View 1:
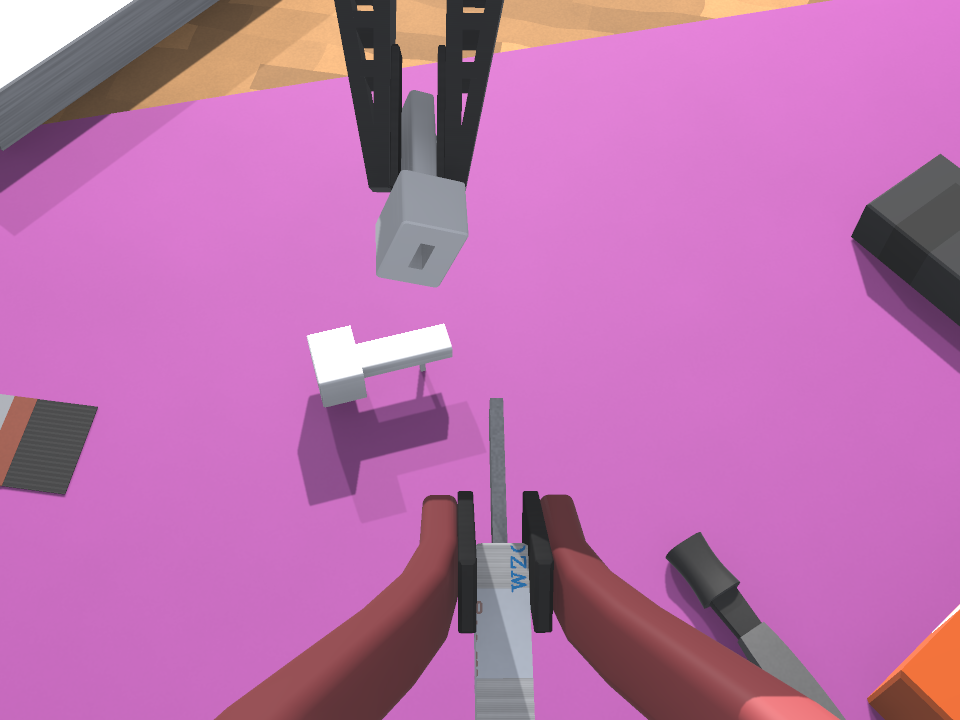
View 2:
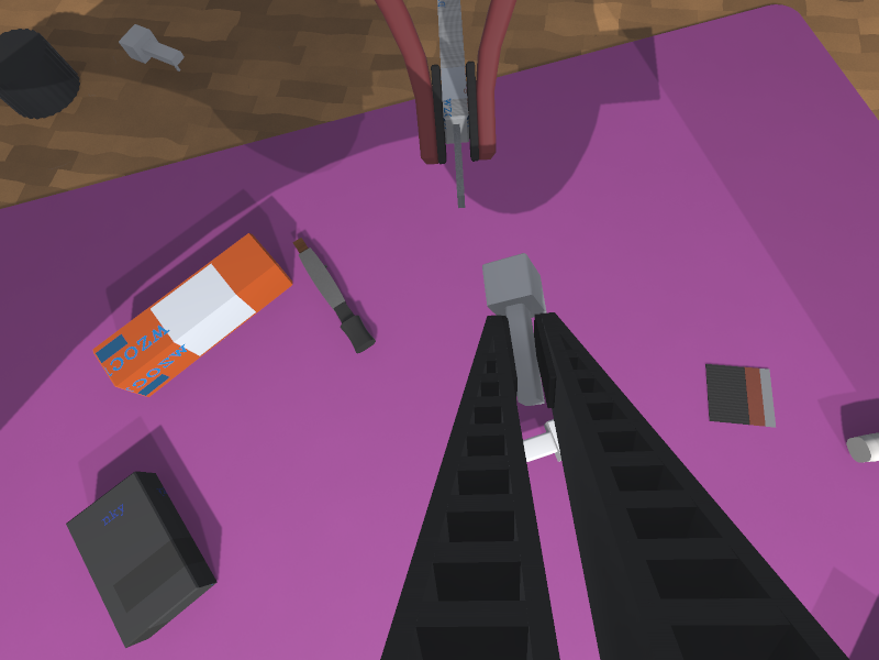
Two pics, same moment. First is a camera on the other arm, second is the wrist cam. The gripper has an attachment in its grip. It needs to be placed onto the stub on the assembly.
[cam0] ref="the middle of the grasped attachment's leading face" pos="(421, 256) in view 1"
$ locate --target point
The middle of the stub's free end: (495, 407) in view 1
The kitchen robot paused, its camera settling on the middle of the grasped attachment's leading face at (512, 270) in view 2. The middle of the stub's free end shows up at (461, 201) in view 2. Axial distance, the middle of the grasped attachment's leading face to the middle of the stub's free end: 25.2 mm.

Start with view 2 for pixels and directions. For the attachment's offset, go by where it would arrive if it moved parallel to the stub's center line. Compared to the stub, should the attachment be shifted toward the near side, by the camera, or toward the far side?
Toward the far side, 5 mm.
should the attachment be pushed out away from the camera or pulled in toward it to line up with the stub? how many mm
pushed out away from the camera, 5 mm
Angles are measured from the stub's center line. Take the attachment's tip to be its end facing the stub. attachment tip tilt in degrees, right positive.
-3
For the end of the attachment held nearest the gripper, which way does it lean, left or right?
right
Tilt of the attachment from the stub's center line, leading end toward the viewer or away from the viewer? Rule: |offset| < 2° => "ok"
ok
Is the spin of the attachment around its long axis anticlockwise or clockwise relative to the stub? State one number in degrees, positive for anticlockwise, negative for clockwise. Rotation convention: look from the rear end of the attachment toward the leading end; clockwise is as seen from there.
+20
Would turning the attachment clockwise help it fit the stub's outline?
Yes.
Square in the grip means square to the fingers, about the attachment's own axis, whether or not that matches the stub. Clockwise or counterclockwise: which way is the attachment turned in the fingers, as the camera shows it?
counterclockwise
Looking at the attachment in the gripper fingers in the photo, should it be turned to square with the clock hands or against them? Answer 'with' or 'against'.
with
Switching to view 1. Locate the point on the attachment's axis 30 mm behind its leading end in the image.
(416, 124)
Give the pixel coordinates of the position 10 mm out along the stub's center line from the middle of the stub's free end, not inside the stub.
(494, 354)
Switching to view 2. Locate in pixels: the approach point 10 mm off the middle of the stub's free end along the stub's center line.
(463, 232)
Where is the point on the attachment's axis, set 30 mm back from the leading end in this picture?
(529, 385)
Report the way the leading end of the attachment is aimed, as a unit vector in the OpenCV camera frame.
[-0.08, -0.94, 0.33]
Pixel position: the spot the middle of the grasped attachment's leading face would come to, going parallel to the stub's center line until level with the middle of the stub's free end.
(503, 186)
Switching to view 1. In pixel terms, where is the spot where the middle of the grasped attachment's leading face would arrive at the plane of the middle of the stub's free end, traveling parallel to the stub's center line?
(418, 388)
